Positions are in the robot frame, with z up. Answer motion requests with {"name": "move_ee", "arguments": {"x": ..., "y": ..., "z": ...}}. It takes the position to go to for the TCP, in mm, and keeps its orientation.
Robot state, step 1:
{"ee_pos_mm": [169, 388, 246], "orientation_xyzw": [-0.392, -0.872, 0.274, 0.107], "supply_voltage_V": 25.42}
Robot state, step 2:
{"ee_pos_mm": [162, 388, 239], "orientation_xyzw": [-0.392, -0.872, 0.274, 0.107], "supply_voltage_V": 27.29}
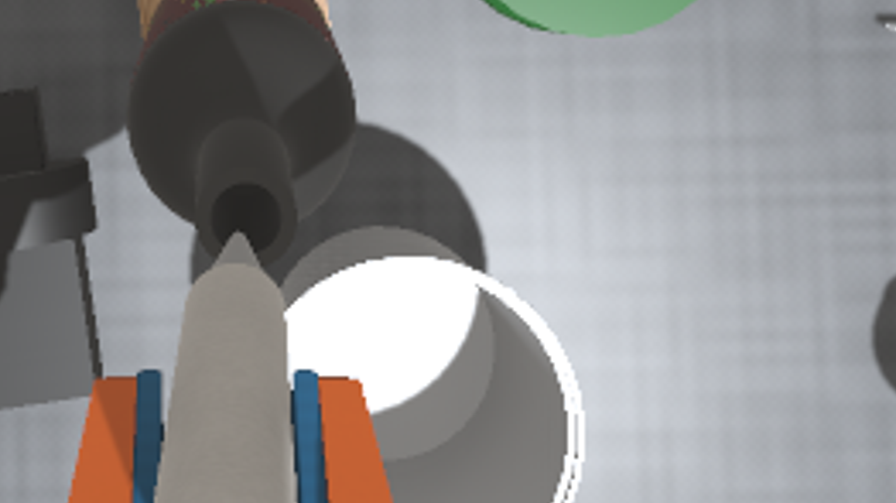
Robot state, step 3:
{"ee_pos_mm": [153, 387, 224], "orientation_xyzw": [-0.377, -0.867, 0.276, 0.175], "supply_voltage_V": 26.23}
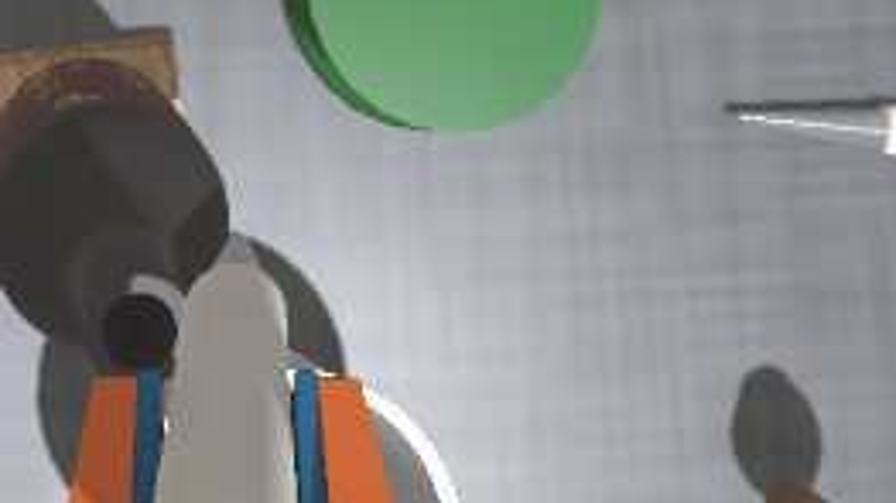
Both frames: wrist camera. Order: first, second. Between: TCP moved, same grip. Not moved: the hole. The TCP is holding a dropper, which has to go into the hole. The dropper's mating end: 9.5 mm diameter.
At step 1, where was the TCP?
[169, 388, 246]
